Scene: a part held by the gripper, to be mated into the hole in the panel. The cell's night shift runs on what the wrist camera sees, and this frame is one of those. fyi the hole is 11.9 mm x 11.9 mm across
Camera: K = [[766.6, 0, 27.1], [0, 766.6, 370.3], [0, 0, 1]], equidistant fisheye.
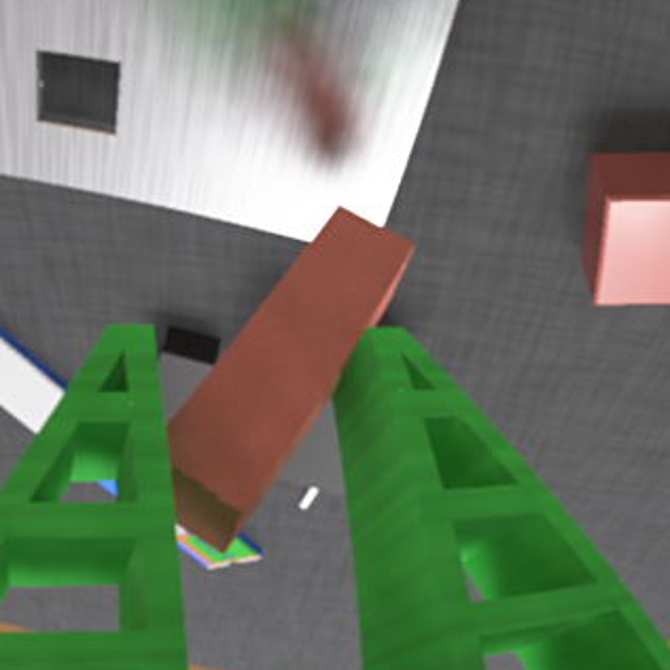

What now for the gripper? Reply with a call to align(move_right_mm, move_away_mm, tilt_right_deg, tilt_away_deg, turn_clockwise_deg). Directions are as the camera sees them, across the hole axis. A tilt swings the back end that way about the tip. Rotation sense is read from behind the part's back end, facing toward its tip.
align(-43.8, -7.4, 21, -6, 0)
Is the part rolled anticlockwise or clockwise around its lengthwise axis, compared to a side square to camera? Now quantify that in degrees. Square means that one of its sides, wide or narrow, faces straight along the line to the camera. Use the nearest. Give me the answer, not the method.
9 degrees anticlockwise
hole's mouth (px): (76, 93)
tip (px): (365, 252)
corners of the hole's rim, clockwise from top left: (35, 50), (120, 63), (115, 135), (36, 121)
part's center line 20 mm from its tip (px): (301, 347)
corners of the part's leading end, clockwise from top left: (339, 202), (415, 243), (389, 300), (320, 260)
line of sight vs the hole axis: 33 degrees
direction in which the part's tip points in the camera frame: [0.64, -0.65, 0.41]
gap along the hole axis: 9 mm
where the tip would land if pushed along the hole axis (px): (365, 210)
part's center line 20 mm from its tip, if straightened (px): (363, 361)
